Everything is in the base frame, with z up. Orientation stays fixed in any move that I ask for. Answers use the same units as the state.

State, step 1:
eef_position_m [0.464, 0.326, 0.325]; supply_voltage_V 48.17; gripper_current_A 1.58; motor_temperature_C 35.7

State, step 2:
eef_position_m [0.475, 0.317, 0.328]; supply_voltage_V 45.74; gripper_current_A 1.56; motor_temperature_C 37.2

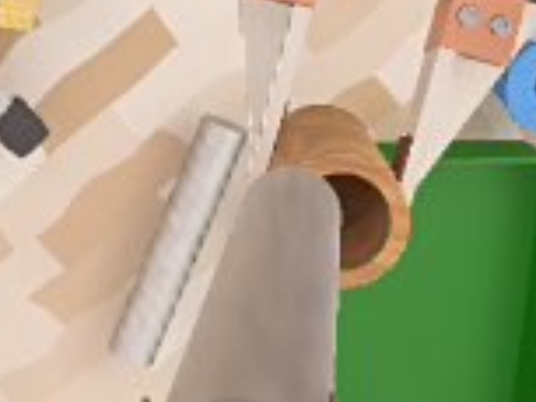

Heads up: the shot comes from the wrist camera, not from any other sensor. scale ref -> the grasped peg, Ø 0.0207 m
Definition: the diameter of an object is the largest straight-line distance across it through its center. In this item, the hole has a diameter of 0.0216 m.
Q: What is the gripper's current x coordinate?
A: 0.475

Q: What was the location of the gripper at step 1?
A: [0.464, 0.326, 0.325]
